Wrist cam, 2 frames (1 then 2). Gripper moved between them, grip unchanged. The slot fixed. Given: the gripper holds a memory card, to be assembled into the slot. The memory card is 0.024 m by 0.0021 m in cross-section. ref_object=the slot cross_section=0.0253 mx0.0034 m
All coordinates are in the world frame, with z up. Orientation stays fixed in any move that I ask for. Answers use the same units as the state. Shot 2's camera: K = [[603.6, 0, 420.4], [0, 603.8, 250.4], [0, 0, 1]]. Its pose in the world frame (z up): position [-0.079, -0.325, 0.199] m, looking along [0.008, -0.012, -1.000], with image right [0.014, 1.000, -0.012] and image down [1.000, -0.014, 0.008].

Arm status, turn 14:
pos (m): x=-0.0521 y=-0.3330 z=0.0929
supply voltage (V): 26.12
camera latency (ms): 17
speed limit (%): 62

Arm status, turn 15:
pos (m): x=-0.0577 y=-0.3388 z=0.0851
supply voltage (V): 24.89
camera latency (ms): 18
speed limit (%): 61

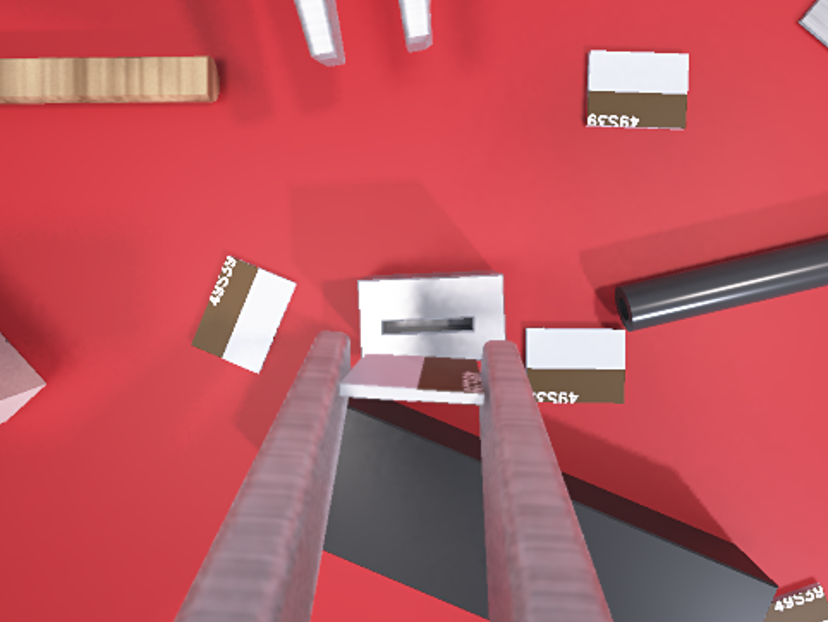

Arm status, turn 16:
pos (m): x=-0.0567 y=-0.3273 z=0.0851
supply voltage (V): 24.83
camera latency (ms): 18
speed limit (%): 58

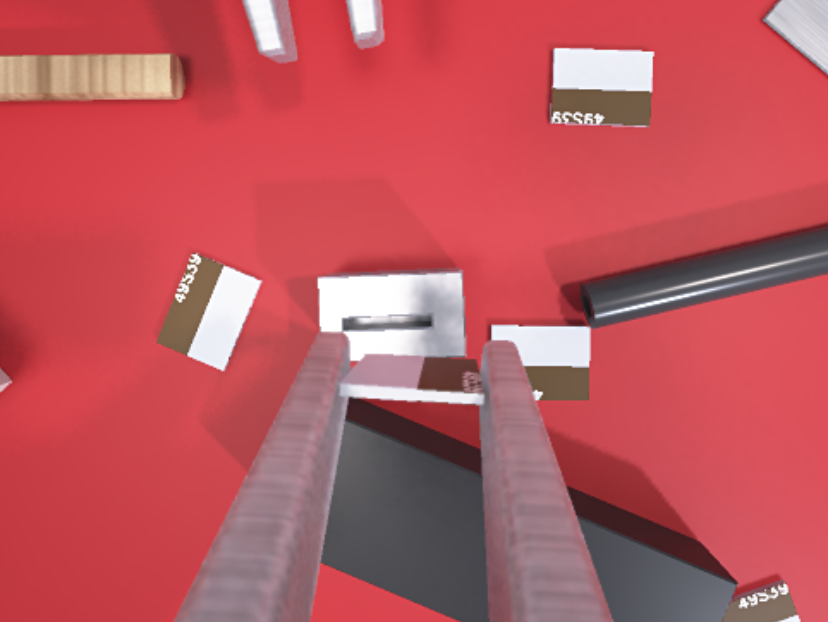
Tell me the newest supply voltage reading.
24.83 V
